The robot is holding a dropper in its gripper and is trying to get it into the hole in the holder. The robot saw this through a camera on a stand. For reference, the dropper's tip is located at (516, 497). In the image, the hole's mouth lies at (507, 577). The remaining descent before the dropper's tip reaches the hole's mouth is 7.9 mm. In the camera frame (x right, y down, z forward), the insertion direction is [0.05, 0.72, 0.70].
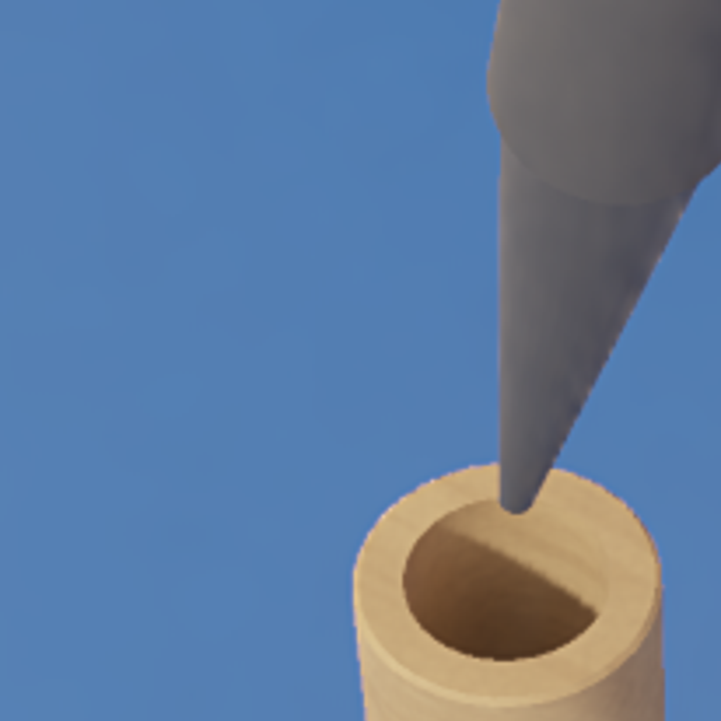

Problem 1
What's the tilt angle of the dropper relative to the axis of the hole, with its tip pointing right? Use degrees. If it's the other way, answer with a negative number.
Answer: -7
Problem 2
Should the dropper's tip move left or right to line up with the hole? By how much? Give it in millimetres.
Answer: Left, 1 mm
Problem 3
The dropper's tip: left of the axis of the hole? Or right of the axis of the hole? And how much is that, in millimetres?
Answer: Right, 1 mm
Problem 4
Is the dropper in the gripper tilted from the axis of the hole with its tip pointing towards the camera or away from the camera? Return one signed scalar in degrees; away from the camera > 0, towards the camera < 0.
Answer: 18
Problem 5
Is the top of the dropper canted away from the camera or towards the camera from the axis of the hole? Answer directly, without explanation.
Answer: Towards
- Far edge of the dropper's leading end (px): (515, 480)
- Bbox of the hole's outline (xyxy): [402, 497, 611, 660]
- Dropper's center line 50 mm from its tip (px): (607, 124)
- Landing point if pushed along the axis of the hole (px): (521, 577)
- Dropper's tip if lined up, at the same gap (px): (501, 497)
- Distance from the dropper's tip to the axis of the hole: 1 mm
